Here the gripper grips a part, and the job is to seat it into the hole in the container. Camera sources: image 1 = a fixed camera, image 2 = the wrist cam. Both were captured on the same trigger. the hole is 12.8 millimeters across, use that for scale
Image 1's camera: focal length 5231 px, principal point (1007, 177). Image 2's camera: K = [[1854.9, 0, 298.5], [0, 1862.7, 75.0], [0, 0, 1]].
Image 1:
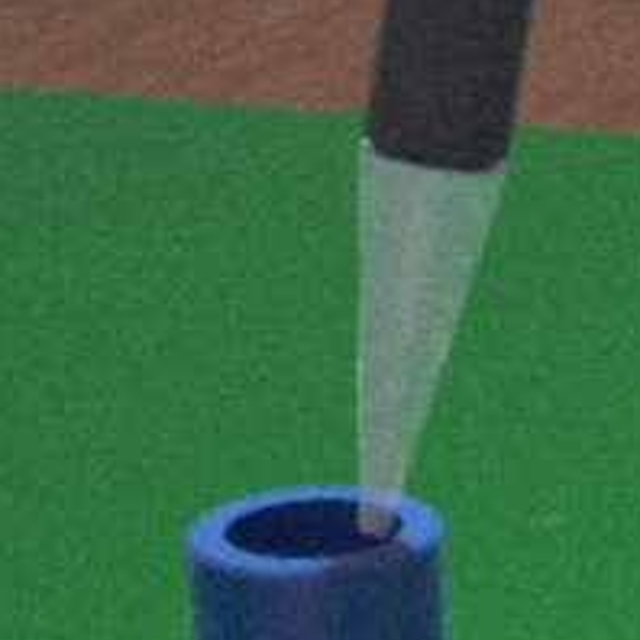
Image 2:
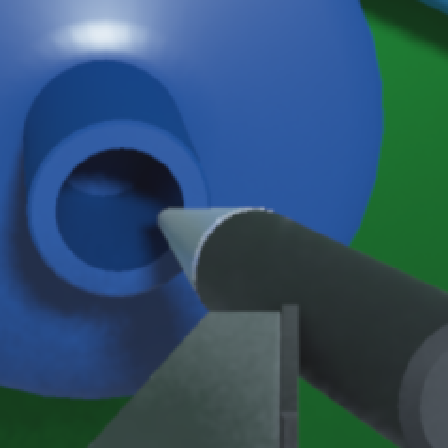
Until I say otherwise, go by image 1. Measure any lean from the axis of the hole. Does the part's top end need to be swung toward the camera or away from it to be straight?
The top end needs to be swung toward the camera.

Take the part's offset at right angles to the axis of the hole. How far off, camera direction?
2.4 mm too close to the camera.

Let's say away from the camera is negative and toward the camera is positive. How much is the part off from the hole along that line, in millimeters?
+2.4 mm

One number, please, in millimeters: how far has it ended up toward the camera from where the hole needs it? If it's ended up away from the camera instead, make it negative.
+2.4 mm

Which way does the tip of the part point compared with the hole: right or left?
Left

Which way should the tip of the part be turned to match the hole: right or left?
Right

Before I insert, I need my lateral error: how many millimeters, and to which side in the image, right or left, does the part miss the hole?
4.2 mm, right
